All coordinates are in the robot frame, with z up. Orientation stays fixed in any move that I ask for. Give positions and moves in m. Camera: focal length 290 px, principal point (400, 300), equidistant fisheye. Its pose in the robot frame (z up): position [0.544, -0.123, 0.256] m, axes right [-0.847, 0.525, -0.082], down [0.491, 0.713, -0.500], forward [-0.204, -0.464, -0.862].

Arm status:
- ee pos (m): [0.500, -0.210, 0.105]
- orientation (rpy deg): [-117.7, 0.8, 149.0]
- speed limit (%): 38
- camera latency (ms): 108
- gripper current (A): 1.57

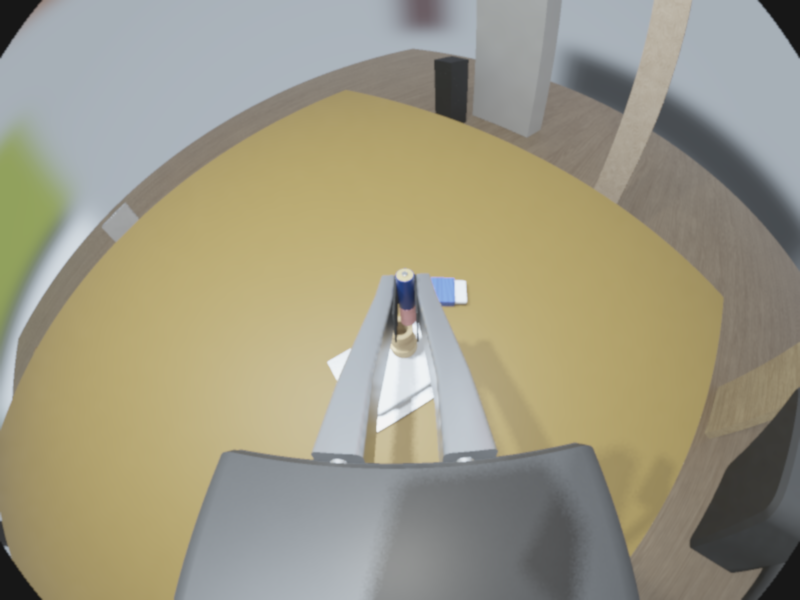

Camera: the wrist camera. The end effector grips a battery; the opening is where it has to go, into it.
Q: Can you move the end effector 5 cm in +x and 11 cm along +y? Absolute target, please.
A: [0.550, -0.100, 0.105]
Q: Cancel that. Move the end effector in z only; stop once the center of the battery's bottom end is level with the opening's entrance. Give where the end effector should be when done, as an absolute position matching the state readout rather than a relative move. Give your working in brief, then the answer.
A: Now at [0.500, -0.210, 0.105]
Move by [0.000, 0.000, -0.017]
x: 0.500 + 0.000 = 0.500
y: -0.210 + 0.000 = -0.210
z: 0.105 - 0.017 = 0.088
=> [0.500, -0.210, 0.088]
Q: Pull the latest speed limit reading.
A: 38%
